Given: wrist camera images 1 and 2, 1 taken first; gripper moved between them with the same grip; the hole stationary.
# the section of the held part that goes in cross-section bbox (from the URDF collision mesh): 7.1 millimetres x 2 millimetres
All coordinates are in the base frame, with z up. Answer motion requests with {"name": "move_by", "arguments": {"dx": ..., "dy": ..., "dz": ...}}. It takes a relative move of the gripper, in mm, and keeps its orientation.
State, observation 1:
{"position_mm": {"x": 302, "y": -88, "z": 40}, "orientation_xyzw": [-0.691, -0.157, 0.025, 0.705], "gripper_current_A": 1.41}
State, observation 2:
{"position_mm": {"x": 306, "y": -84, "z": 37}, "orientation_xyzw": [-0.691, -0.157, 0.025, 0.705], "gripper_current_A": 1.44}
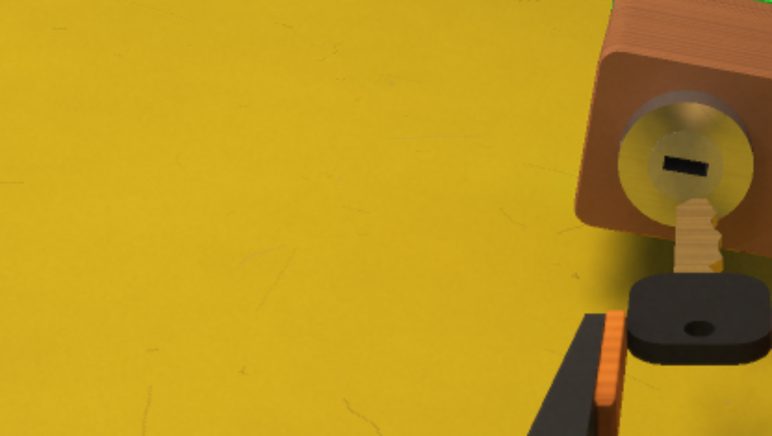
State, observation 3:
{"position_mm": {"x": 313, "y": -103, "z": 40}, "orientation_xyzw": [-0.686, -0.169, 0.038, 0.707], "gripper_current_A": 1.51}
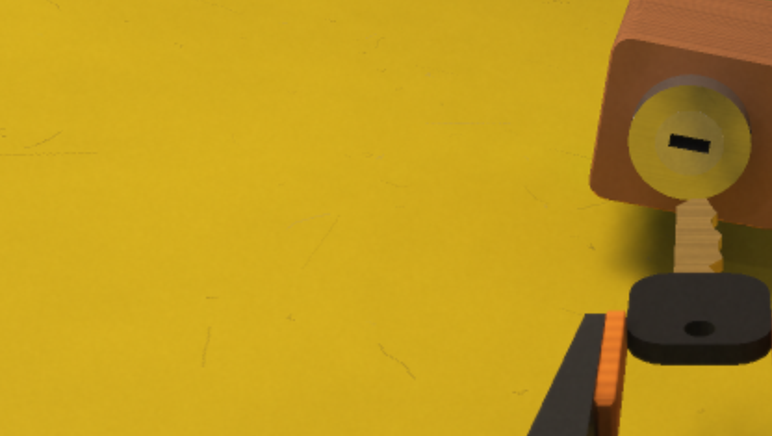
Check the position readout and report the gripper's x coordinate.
313

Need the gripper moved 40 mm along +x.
{"name": "move_by", "arguments": {"dx": 40, "dy": 0, "dz": 0}}

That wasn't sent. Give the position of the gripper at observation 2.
{"x": 306, "y": -84, "z": 37}
